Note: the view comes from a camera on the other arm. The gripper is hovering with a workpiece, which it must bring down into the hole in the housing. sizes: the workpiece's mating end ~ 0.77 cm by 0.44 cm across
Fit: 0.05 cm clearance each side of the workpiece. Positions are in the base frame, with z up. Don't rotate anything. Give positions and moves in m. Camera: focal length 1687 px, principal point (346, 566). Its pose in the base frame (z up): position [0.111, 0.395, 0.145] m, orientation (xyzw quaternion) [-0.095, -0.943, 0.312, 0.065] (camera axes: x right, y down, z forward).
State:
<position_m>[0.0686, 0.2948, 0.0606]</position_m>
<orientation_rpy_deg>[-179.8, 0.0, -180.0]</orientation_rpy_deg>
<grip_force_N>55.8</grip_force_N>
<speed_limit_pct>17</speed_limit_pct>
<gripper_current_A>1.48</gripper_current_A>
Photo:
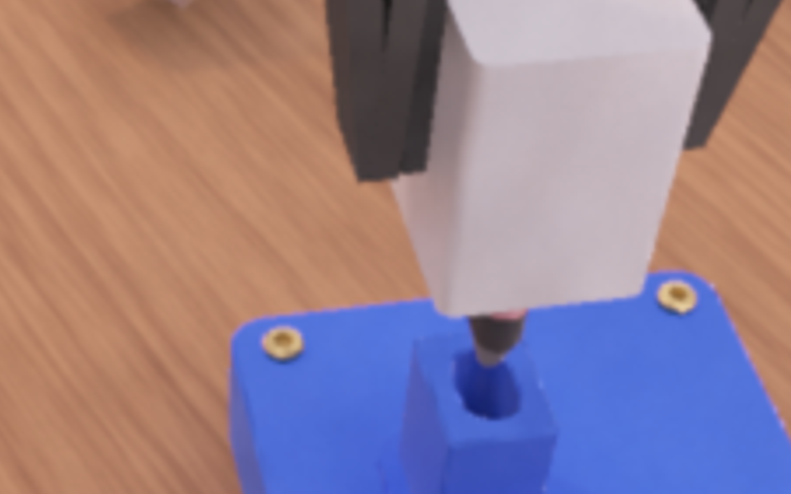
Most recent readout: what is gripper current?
1.48 A
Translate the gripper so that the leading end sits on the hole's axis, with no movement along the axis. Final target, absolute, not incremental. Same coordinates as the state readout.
[0.0682, 0.2948, 0.0606]
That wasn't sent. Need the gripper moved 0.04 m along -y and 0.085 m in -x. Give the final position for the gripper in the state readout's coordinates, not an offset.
[-0.0164, 0.2548, 0.0606]
